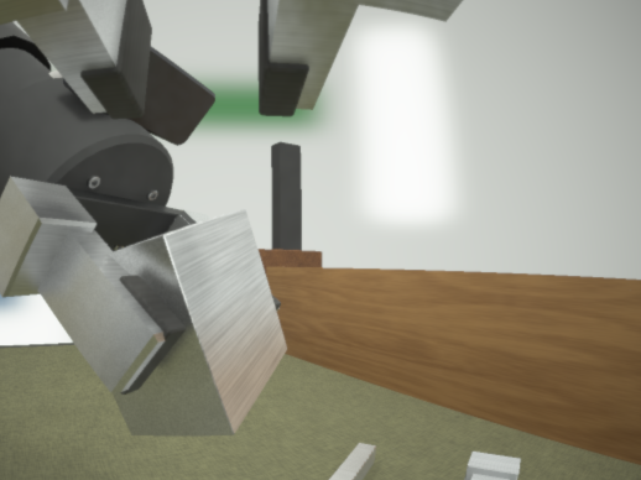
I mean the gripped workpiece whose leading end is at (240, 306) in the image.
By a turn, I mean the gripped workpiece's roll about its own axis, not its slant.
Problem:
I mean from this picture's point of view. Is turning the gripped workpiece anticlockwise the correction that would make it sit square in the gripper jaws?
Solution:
No
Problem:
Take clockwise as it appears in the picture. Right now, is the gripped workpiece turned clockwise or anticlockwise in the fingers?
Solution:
Anticlockwise
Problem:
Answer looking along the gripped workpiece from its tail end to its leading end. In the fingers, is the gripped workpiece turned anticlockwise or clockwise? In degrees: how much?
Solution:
Clockwise, 15 degrees
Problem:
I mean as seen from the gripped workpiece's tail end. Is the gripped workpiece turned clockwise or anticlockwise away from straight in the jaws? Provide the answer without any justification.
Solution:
Clockwise
